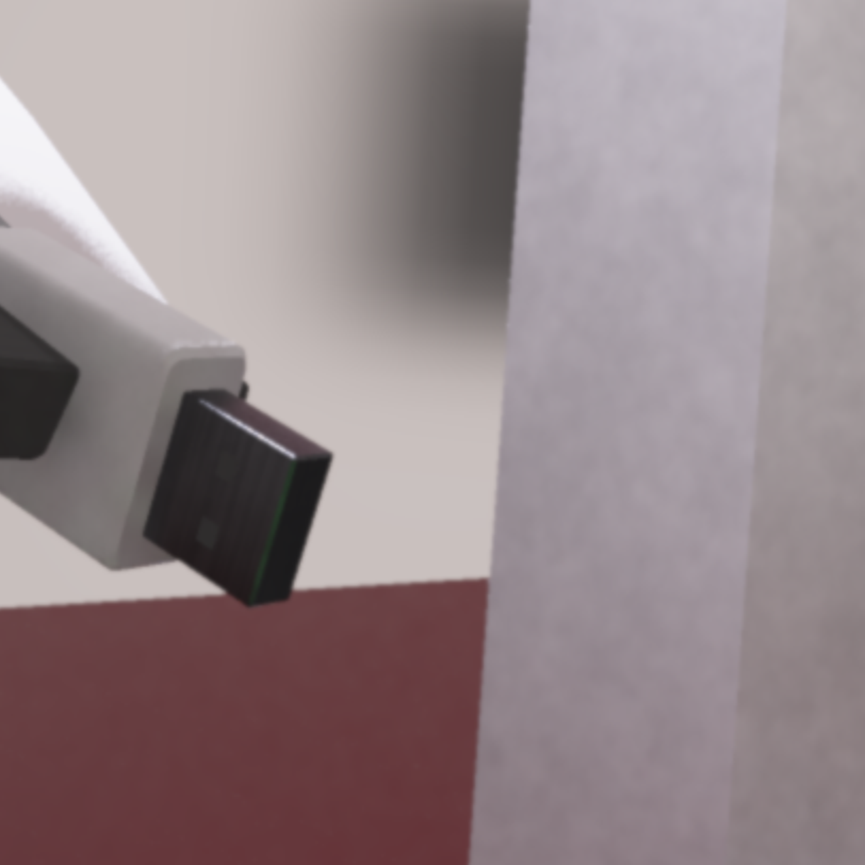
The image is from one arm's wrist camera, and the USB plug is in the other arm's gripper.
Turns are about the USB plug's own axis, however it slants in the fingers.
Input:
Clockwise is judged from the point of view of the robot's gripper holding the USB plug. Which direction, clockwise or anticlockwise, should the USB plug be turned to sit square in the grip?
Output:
Anticlockwise
